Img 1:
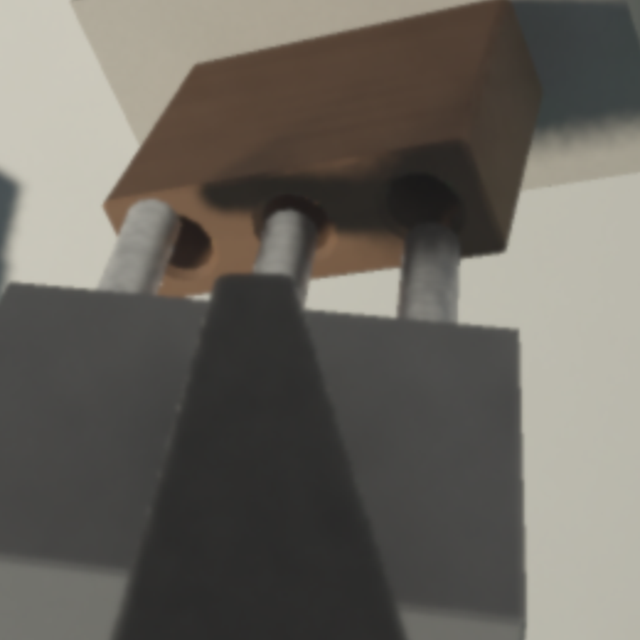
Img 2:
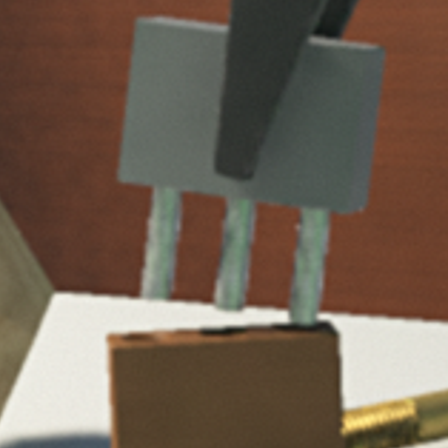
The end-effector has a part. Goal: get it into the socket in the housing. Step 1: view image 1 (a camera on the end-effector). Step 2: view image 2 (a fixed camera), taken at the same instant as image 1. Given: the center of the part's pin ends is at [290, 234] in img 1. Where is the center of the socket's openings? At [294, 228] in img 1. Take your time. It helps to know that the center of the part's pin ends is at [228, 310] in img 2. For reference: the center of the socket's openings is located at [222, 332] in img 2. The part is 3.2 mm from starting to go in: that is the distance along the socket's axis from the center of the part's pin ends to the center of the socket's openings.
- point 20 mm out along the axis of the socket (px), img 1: [223, 385]
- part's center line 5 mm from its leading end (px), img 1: [282, 268]
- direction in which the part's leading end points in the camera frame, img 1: [0.16, -0.44, 0.89]
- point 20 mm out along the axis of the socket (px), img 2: [217, 205]
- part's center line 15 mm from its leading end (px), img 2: [240, 215]
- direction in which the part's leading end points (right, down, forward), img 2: [-0.12, 0.99, 0.08]
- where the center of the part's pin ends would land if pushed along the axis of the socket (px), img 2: [229, 330]
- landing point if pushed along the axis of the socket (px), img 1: [300, 212]
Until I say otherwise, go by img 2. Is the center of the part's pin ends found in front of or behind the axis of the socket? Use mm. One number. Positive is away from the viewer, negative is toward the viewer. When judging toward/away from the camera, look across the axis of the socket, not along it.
1.7
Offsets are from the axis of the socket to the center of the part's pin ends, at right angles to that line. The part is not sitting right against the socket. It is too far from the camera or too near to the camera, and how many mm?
Too far from the camera, by 1.7 mm.
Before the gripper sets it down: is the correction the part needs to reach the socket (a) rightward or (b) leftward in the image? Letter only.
b
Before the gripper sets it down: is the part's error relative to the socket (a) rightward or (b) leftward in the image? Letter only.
a
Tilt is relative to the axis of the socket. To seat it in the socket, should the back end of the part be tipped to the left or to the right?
left
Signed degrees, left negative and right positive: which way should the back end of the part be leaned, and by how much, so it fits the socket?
-9°
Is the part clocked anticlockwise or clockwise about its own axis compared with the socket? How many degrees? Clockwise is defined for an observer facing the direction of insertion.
22° clockwise
